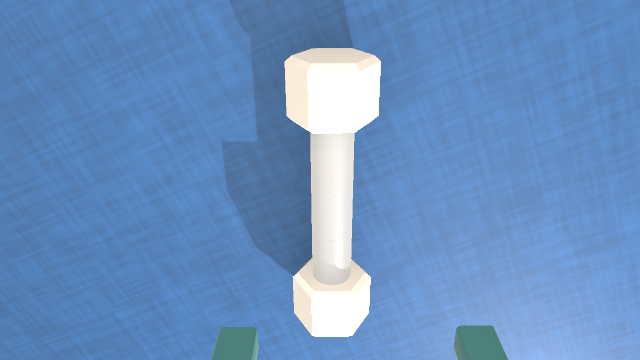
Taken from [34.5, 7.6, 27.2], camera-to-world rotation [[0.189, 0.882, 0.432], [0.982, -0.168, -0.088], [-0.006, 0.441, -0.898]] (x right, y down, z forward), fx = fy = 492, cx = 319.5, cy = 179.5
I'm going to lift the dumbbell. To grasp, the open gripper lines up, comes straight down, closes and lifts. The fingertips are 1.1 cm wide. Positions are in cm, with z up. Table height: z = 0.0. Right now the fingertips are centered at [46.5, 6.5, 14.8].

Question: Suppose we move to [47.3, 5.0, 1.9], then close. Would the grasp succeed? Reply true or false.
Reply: true
